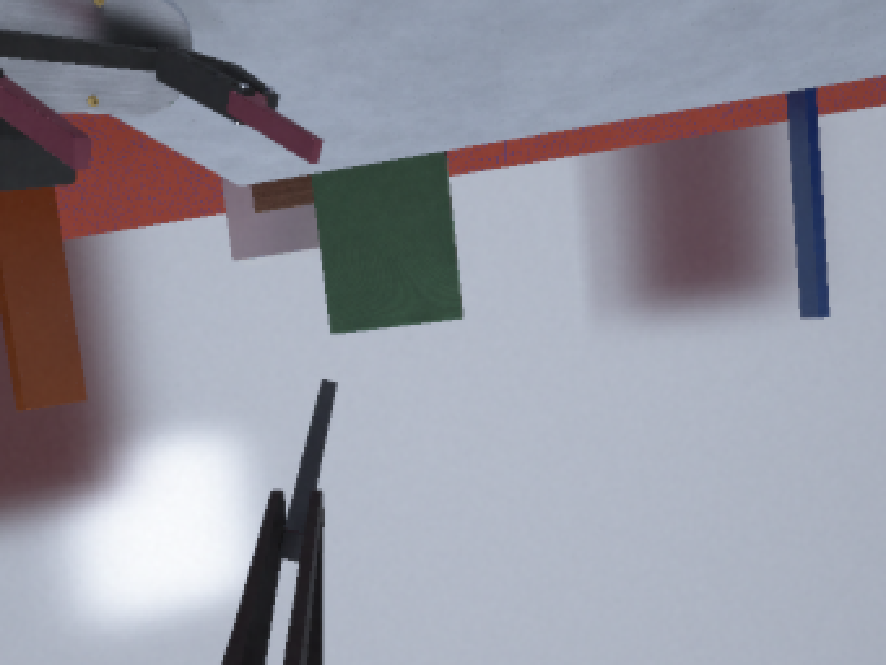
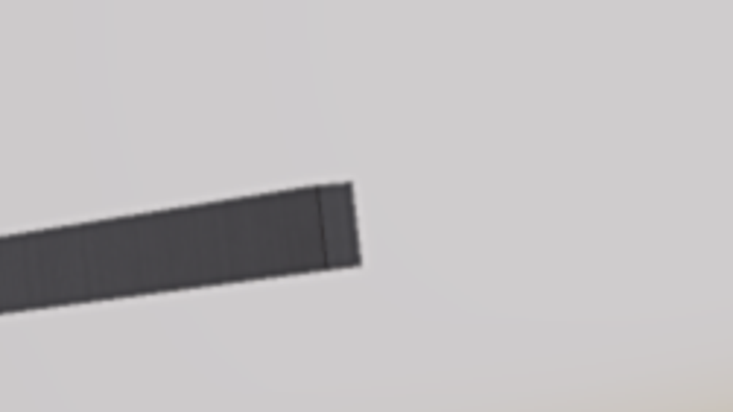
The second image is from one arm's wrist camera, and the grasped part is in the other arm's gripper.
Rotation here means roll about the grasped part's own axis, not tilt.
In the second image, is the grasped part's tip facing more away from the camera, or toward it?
toward
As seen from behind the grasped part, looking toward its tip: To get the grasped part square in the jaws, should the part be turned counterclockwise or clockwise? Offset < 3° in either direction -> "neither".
counterclockwise
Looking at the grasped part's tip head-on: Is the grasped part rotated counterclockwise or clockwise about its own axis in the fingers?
counterclockwise
